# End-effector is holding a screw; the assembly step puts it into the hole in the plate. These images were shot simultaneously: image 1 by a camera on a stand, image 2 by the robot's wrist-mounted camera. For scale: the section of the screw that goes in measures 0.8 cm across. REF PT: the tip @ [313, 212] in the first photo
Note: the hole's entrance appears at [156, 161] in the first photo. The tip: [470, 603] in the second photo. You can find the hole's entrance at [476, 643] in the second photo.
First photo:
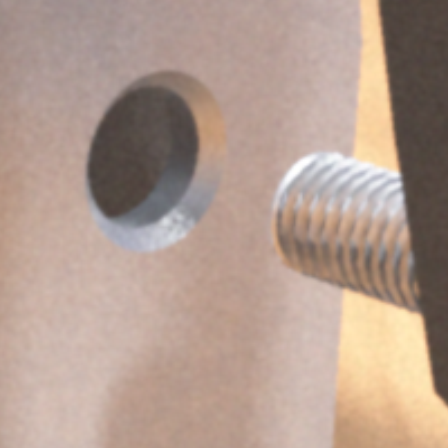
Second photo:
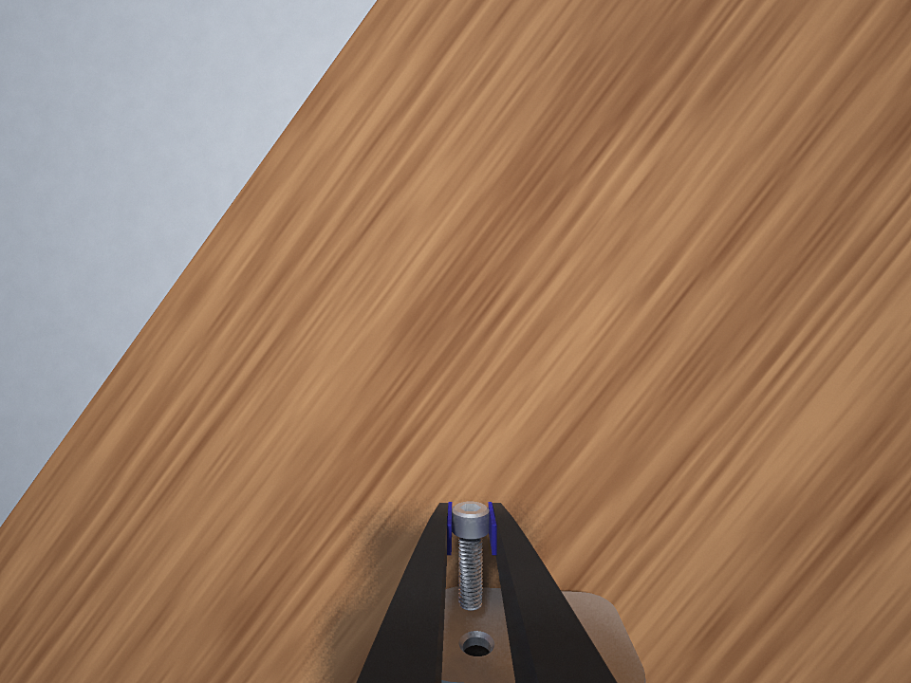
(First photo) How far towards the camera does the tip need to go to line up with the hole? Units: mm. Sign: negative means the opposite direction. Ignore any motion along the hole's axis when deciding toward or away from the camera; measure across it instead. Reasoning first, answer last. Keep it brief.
The first photo: tip at [313, 212], hole at [156, 161]
The second photo: tip at [470, 603], hole at [476, 643]
Let g be the gap along the axis, d the offset away from the first photo's camera, and s the offset downward in the first photo
s ≈ -0.1 mm
In the first photo it looks 10.2 mm out along the axis: 0.68 g + 0.73 d = 10.2
In the second photo it looks -2.1 mm across the axis (right is positive): -0.93 d + 0.36 s = -2.1
Solving: g = 12.6 mm, d = 2.2 mm
Final answer: 2.2
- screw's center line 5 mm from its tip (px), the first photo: [368, 230]
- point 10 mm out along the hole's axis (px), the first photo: [260, 195]
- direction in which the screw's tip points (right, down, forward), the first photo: [-0.61, -0.20, 0.77]
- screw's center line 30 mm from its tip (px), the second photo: [470, 512]
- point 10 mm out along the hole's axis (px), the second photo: [476, 612]
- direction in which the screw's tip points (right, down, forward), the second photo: [0.00, 1.00, 0.00]
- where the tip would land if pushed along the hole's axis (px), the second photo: [470, 641]
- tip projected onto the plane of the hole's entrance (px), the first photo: [180, 168]
